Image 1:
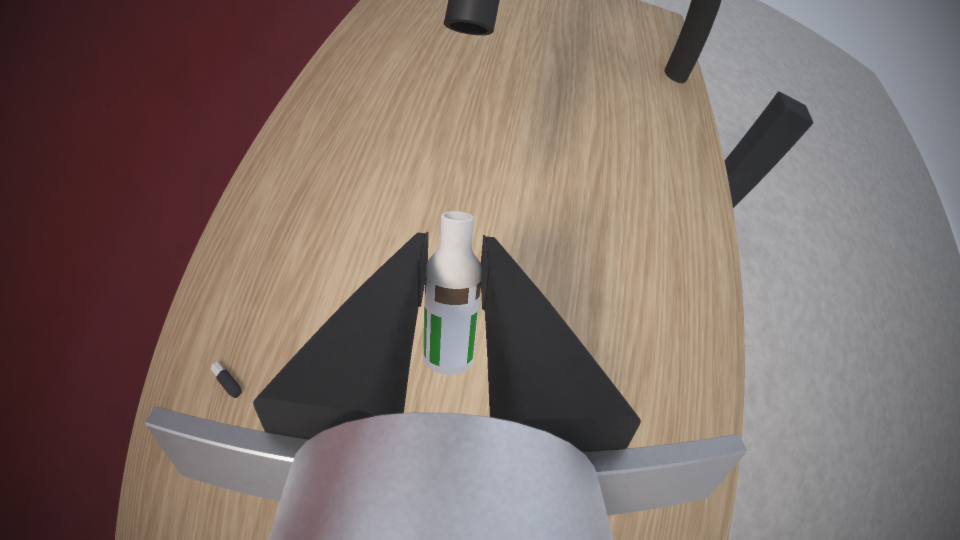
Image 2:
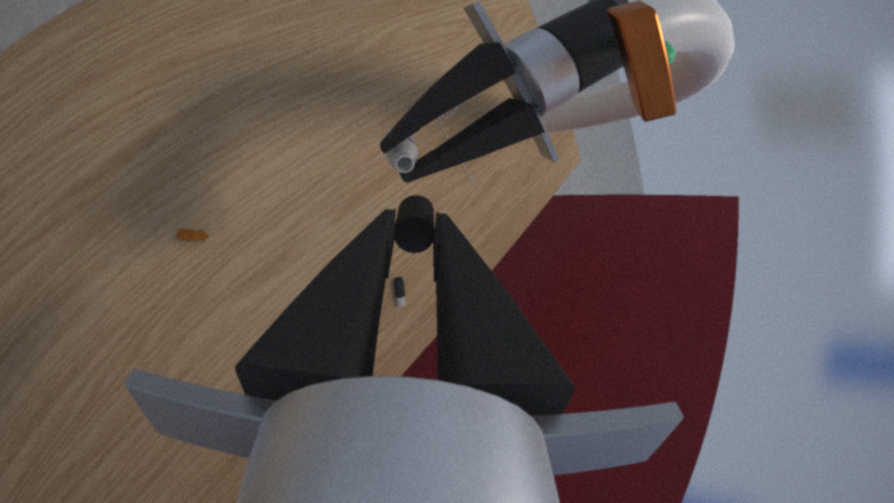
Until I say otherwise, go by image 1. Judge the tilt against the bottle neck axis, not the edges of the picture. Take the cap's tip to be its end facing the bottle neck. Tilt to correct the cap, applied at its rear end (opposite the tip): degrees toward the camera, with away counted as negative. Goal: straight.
6°

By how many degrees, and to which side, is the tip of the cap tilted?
5° to the left

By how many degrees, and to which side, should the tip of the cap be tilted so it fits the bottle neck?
5° to the right

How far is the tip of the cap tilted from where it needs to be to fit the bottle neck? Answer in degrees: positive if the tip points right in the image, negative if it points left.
-5°

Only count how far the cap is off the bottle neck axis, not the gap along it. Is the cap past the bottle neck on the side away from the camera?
Yes

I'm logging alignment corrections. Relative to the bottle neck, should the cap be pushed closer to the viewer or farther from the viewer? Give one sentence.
It should be pushed closer to the viewer.

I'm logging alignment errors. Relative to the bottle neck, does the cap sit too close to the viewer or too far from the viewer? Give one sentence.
It sits too far from the viewer.

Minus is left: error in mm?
-1.7 mm

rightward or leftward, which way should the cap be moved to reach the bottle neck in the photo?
rightward

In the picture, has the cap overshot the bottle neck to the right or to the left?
It has overshot to the left.
